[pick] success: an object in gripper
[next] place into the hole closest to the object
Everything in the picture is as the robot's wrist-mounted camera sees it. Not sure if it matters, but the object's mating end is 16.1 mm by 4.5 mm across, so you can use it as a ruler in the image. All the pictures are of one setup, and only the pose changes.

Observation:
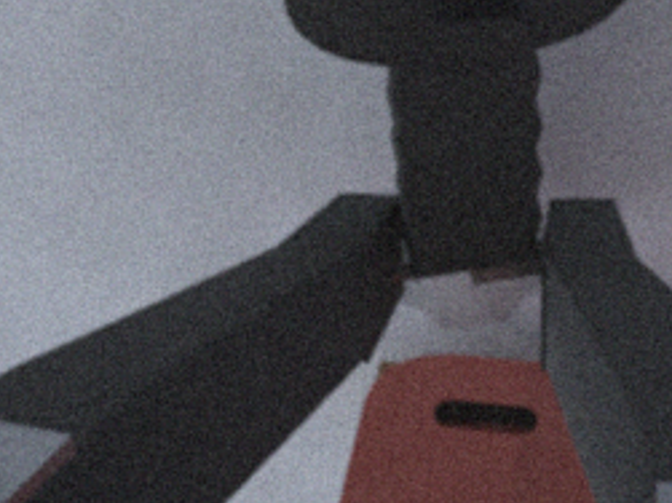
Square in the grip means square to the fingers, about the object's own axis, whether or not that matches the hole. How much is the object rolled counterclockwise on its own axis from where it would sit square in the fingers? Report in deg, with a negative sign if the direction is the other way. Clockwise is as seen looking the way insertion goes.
16
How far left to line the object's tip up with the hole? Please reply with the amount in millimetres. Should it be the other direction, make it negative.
-2.9
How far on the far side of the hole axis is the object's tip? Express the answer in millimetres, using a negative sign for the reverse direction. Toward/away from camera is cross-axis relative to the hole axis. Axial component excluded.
0.2
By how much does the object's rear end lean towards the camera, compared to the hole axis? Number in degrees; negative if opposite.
0

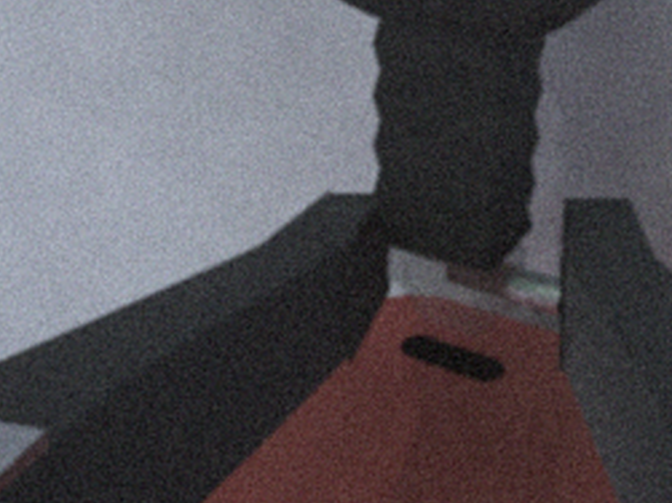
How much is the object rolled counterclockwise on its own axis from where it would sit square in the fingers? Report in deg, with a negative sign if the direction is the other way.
-21
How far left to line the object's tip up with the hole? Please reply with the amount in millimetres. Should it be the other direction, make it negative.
-0.2
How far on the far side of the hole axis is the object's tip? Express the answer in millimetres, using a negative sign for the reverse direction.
-0.3
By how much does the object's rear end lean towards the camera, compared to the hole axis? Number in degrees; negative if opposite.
0

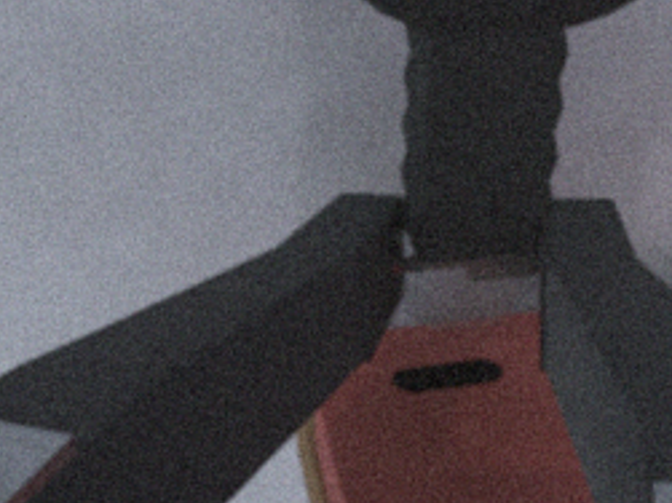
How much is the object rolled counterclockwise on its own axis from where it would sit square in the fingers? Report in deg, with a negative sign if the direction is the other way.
22
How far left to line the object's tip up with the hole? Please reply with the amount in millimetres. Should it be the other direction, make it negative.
2.4
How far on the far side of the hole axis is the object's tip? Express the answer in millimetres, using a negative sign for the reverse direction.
1.2
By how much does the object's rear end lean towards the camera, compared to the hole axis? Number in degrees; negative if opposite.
0

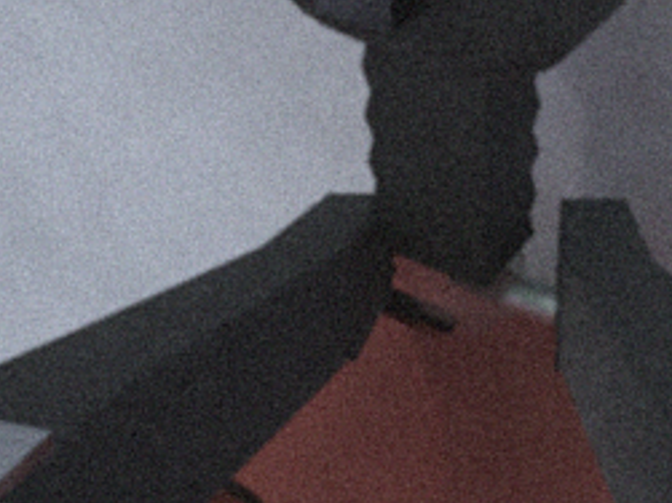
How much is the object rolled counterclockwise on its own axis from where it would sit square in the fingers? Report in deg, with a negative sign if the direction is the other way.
-26
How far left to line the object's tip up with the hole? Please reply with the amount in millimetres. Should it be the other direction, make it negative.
7.5
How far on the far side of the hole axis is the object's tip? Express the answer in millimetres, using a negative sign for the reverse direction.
-6.5
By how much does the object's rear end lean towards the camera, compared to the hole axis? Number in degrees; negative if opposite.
2

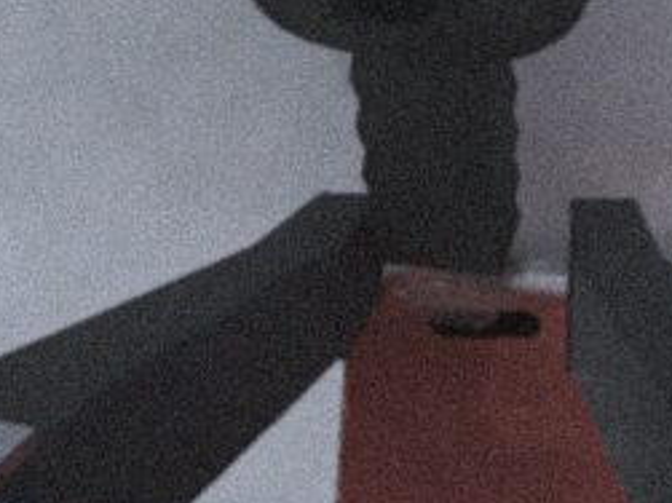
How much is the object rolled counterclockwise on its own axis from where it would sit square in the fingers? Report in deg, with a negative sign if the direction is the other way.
-8
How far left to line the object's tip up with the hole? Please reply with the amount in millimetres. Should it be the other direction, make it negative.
-4.9
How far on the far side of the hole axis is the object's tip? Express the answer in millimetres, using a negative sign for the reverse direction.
-0.4
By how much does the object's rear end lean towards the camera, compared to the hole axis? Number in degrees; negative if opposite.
2

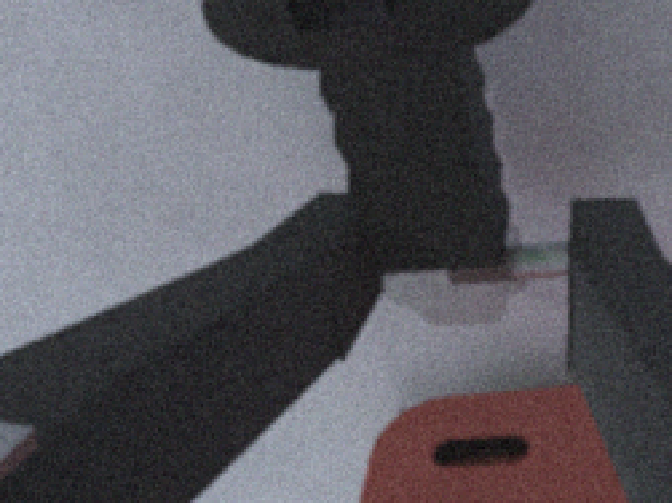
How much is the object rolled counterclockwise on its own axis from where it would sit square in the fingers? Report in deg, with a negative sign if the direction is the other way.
0
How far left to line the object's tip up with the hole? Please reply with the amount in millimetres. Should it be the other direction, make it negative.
4.6
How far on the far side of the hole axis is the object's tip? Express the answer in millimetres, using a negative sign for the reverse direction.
-1.9
